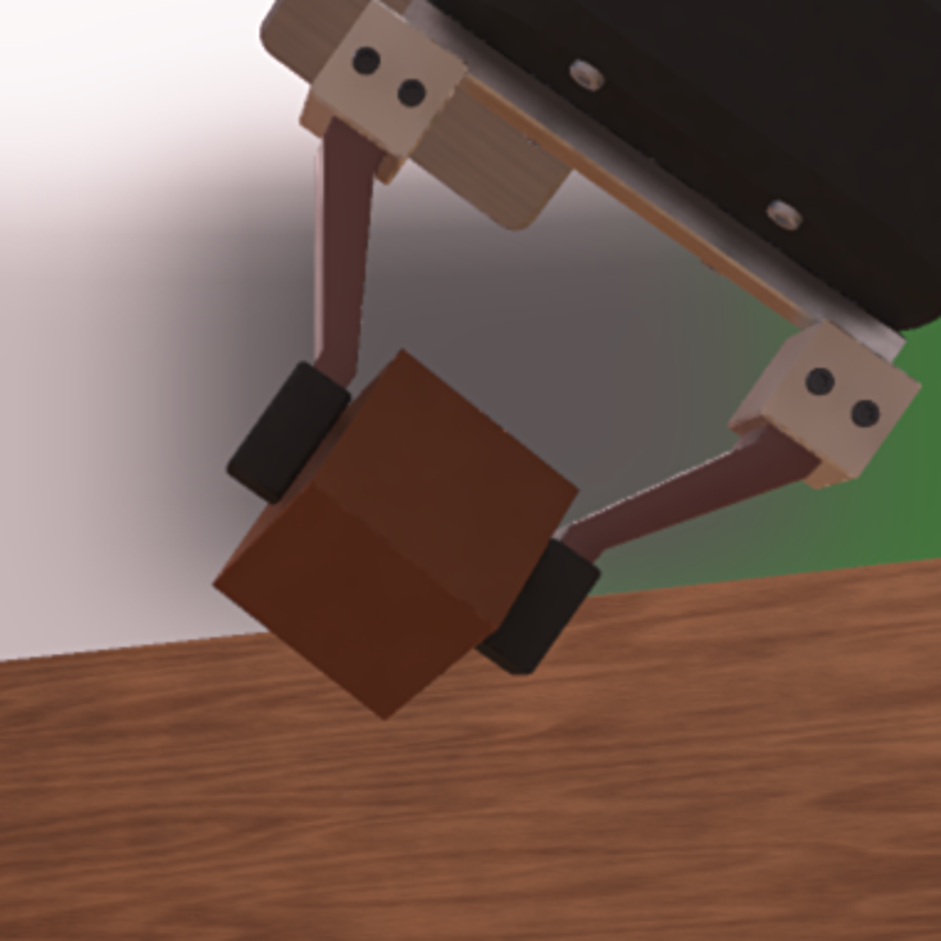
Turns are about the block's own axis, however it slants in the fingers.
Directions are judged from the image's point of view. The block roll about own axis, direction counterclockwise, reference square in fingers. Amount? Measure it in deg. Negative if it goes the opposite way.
-5

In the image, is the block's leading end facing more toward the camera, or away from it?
toward
